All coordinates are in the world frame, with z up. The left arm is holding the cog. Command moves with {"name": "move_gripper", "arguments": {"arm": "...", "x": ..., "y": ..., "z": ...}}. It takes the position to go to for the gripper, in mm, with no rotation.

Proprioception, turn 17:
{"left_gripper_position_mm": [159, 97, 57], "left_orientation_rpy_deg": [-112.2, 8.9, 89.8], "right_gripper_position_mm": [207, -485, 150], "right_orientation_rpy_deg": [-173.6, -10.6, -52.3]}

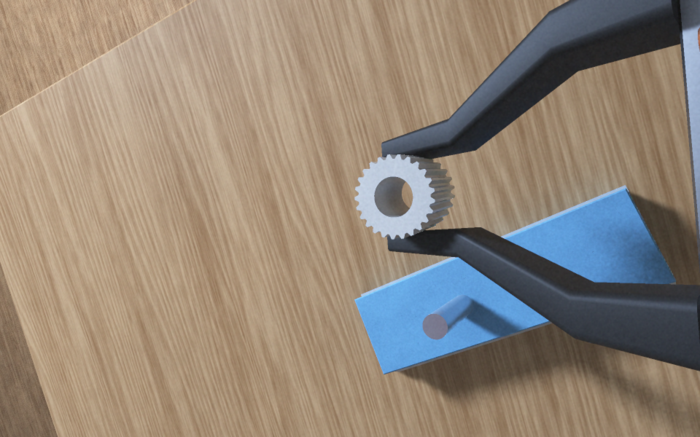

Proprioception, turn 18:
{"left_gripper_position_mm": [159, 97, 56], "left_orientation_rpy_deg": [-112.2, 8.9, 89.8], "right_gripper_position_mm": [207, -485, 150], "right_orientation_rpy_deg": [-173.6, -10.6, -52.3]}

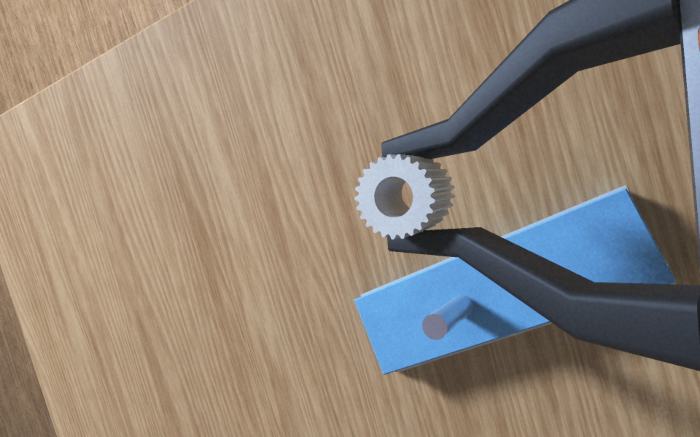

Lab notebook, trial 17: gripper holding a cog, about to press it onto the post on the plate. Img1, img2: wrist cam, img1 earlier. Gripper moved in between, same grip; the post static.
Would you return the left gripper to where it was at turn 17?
{"name": "move_gripper", "arguments": {"arm": "left", "x": 159, "y": 97, "z": 57}}
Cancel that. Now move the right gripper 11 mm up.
{"name": "move_gripper", "arguments": {"arm": "right", "x": 207, "y": -485, "z": 161}}
